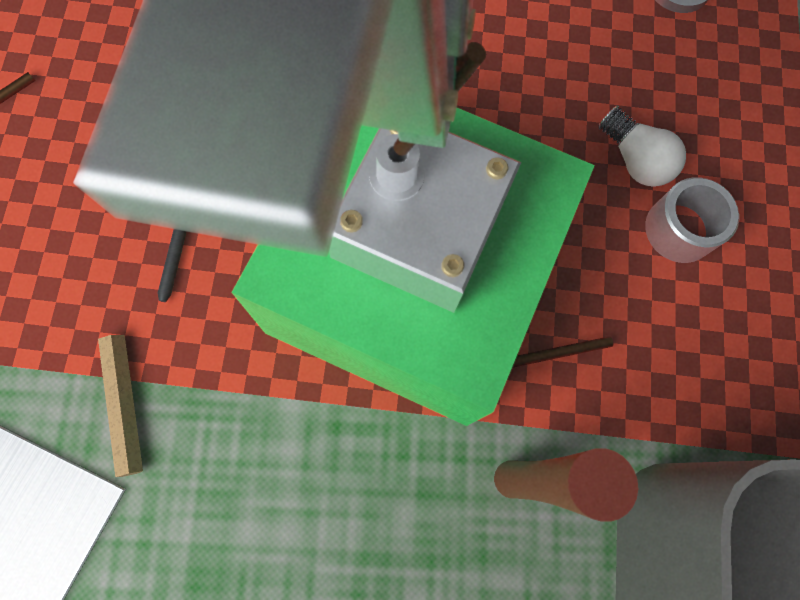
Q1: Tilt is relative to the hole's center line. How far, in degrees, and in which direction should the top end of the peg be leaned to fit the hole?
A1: 17° to the left
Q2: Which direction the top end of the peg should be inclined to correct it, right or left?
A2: It should be inclined to the left.
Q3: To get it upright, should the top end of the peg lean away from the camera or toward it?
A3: away
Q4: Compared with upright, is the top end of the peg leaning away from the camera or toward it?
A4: toward
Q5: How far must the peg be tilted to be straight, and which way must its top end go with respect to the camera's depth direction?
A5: 2 degrees, top end away from the camera
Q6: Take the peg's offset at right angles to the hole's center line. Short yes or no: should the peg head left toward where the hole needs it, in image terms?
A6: Yes
